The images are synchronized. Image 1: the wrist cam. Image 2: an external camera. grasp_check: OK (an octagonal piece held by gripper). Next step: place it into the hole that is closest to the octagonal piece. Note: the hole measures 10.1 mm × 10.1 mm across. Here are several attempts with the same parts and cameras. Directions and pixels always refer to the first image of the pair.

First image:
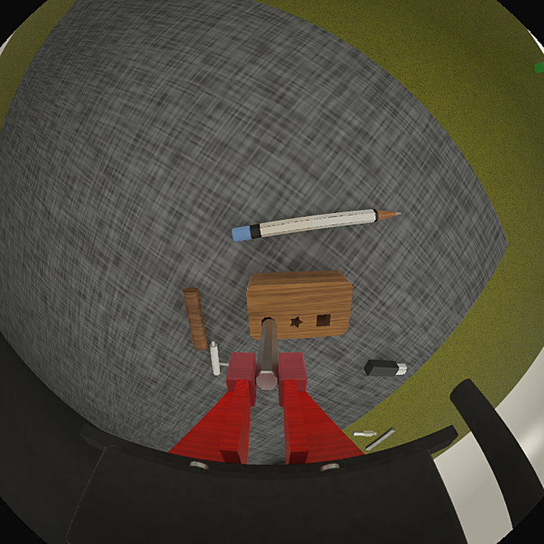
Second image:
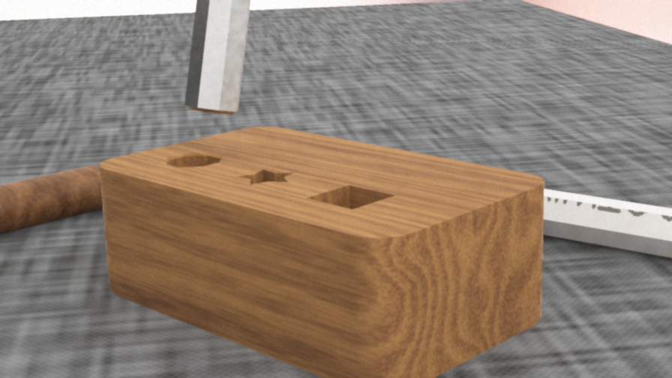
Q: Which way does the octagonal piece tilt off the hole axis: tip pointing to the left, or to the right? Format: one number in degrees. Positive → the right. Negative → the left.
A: 1
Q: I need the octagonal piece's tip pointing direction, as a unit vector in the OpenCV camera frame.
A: [0.01, -0.11, 0.99]
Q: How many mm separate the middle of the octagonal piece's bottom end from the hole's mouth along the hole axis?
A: 9.1 mm

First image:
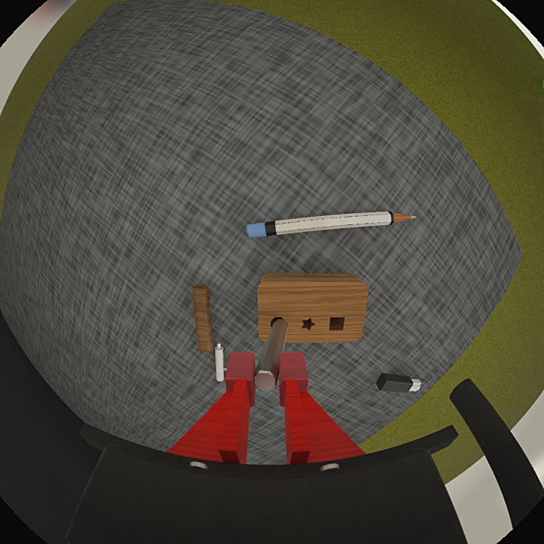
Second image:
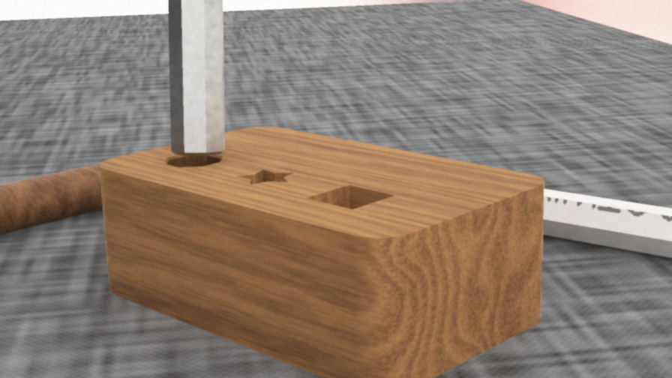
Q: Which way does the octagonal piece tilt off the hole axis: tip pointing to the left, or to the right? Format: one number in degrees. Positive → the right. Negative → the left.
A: 4
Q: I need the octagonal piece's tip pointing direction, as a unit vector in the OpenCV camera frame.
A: [0.14, -0.11, 0.98]
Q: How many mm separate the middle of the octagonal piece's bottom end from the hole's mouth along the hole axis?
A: 1.7 mm
